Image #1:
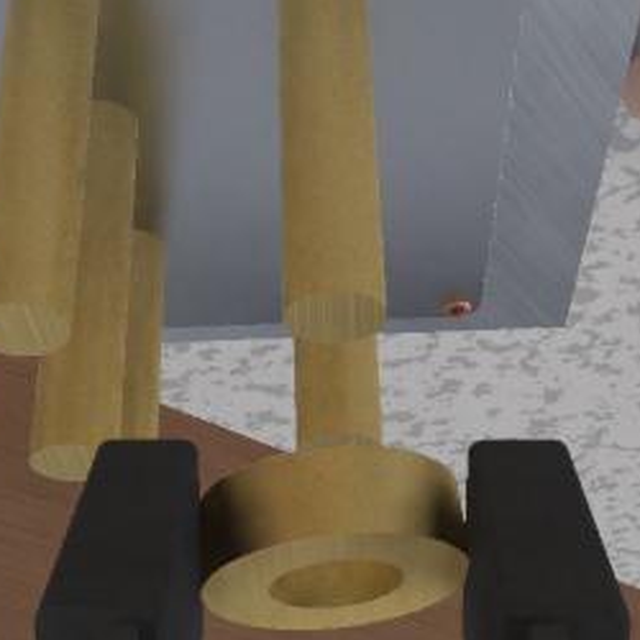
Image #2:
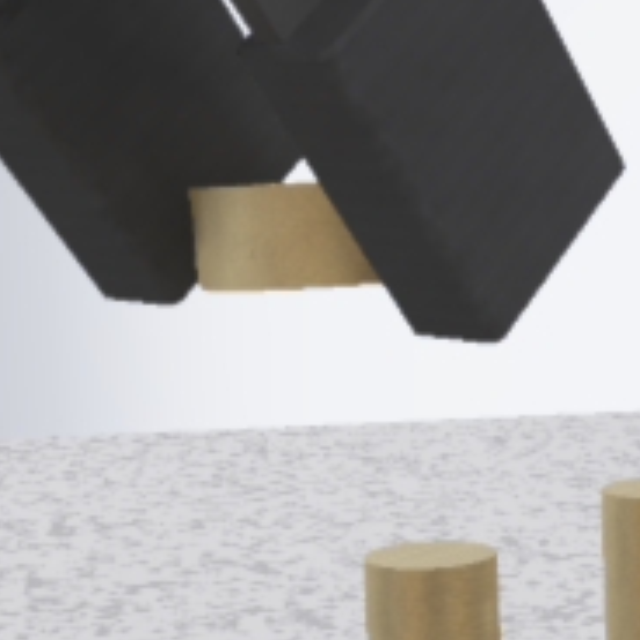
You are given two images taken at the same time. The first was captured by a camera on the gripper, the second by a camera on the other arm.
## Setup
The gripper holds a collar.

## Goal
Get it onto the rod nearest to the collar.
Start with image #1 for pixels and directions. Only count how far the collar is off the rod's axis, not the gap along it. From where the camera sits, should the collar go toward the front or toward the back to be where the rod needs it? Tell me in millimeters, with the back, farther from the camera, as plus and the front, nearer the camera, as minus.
+9.9 mm
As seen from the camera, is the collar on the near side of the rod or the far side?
near
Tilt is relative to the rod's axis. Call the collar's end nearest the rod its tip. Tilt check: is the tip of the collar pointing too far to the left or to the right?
left
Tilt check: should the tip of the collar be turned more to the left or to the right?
right
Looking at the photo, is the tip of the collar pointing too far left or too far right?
It's pointing too far left.
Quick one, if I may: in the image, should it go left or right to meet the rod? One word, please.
right
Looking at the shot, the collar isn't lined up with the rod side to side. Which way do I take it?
Right
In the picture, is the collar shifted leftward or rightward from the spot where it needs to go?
It's shifted leftward.
